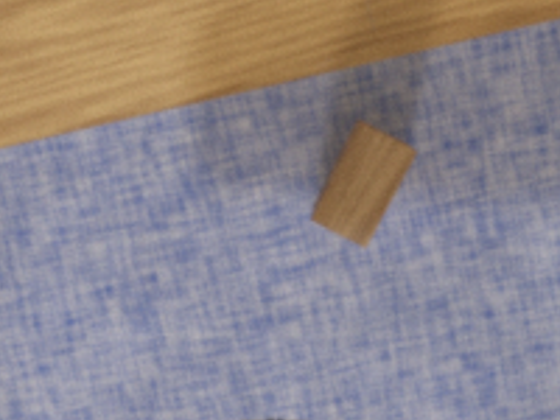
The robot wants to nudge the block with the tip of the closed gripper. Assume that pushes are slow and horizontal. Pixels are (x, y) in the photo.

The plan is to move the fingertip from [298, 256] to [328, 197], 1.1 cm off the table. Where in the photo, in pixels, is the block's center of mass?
[361, 181]

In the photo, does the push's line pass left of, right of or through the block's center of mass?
Left of it

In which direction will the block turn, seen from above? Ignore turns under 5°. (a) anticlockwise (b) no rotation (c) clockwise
c
